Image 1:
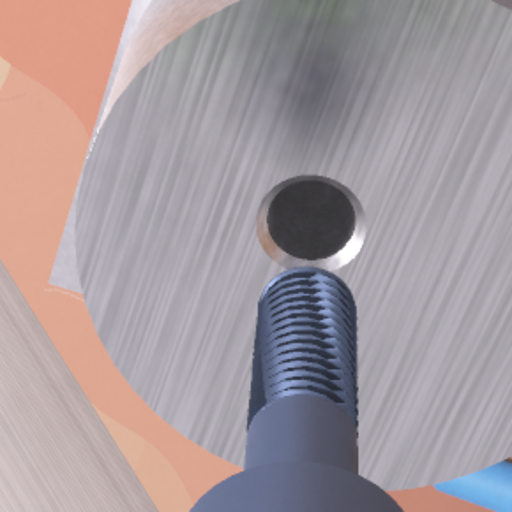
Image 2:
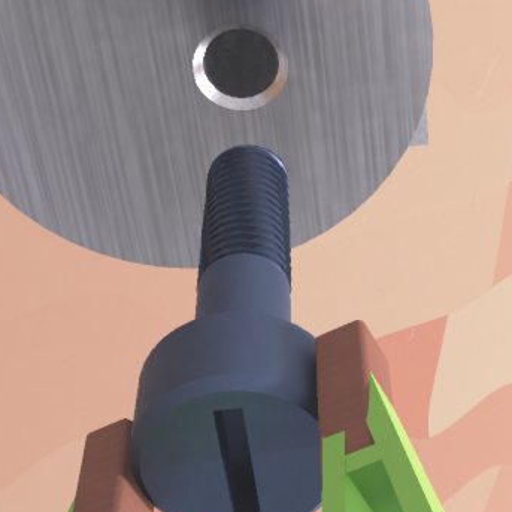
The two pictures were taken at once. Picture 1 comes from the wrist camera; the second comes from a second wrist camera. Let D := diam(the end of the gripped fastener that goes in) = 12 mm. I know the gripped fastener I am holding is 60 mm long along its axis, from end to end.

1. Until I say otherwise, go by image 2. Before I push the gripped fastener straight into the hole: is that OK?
Not yet. Move the gripped fastener 1.8 mm left and 3.4 mm closer to the camera. Then guide it straight in.
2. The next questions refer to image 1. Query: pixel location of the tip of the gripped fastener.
[307, 307]
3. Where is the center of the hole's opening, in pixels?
[311, 225]
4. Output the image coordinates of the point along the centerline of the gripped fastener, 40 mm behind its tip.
[299, 507]
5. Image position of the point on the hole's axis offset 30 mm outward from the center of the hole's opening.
[306, 335]
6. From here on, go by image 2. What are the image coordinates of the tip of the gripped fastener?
[248, 178]
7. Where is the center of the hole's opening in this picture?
[240, 67]
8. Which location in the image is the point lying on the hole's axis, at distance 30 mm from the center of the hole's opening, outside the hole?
[236, 158]
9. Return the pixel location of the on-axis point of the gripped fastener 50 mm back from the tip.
[240, 404]
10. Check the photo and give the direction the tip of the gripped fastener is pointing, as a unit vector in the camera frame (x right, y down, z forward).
[-0.04, -0.55, 0.84]
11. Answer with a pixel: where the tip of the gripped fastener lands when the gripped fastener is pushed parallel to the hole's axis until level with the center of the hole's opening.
[251, 87]
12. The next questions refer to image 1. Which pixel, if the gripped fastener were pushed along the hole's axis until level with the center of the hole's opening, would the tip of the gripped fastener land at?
[311, 200]
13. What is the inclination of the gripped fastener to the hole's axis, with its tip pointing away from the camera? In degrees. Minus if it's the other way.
0
